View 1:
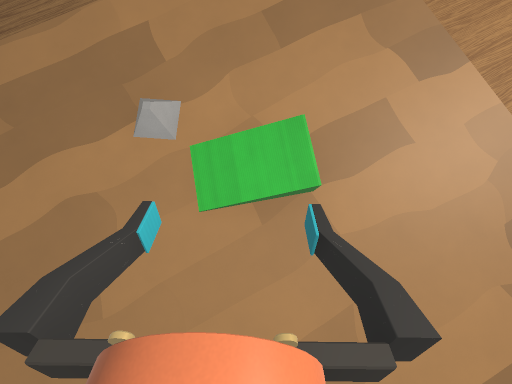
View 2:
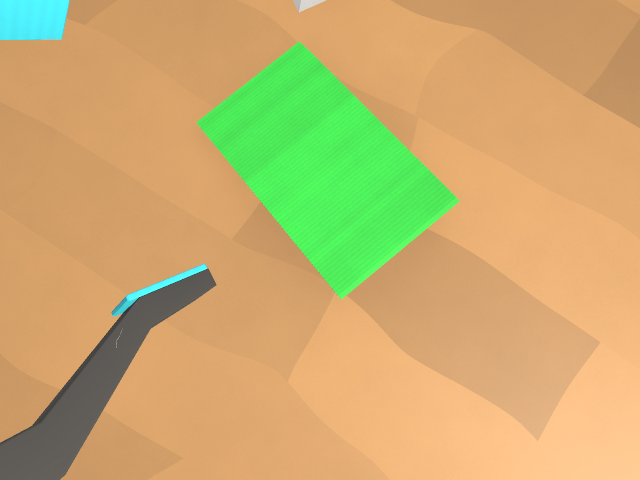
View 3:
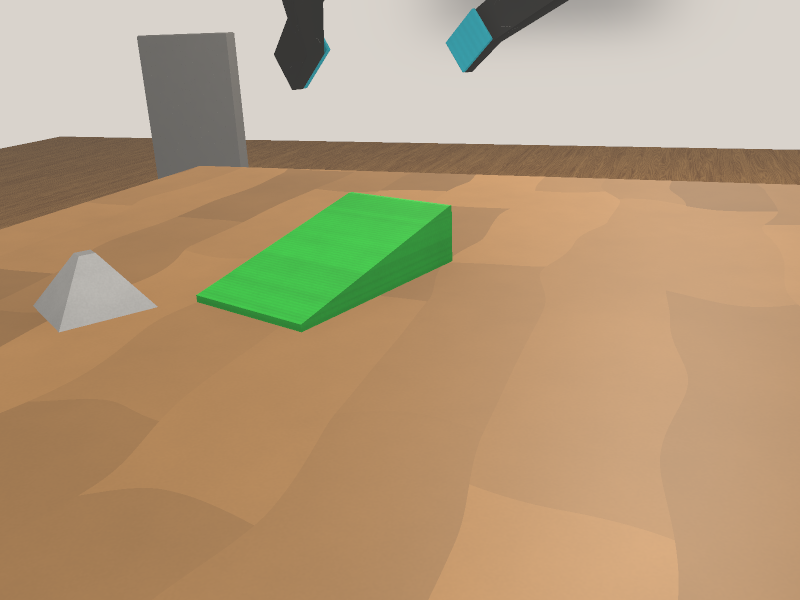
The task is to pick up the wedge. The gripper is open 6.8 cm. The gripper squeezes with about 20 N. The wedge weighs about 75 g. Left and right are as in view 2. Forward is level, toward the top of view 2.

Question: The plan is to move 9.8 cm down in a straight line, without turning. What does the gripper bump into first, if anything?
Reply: The table
